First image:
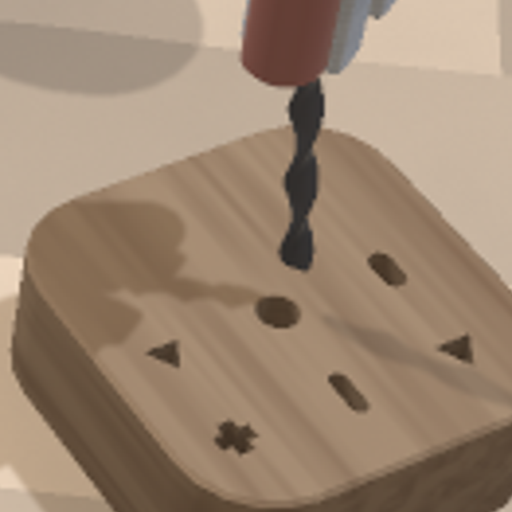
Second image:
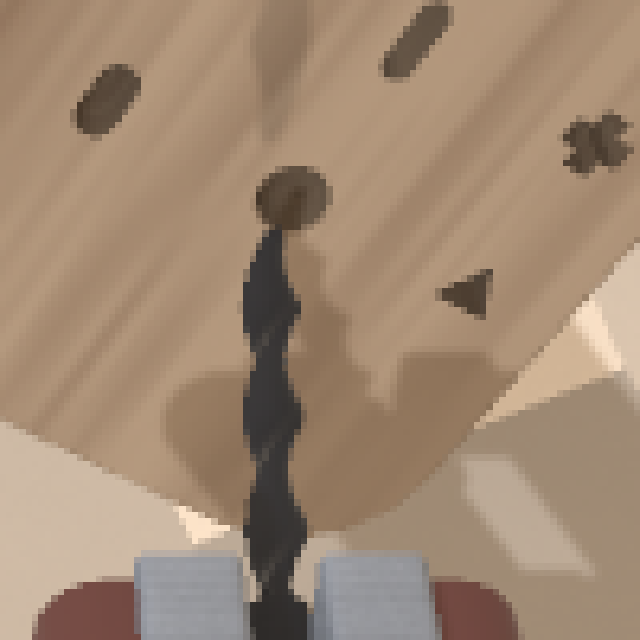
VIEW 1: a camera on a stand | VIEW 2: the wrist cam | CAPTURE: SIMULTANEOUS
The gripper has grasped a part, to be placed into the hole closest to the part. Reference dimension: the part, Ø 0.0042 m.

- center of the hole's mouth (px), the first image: [278, 311]
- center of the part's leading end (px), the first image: [295, 263]
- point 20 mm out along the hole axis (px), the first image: [307, 195]
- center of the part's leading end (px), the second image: [270, 249]
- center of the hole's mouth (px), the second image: [293, 200]
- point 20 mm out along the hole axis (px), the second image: [320, 357]
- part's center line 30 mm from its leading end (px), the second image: [277, 560]
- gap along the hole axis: 6.4 mm
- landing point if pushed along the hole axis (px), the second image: [262, 201]
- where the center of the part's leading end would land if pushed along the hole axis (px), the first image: [286, 299]

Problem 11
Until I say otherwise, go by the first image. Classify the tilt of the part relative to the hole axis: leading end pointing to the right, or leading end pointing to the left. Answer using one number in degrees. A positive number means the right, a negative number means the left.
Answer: +8

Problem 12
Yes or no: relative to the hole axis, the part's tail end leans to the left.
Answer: yes

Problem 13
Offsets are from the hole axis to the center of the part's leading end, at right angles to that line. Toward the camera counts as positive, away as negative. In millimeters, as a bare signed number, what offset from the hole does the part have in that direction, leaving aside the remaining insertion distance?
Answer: -2.2

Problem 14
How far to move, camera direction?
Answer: 2.2 mm toward the camera.

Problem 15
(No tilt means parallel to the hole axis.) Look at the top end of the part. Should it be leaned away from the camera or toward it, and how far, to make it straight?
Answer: Toward the camera, 6 degrees

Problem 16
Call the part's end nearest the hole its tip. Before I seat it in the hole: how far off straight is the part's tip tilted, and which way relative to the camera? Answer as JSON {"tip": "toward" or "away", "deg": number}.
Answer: {"tip": "toward", "deg": 6}
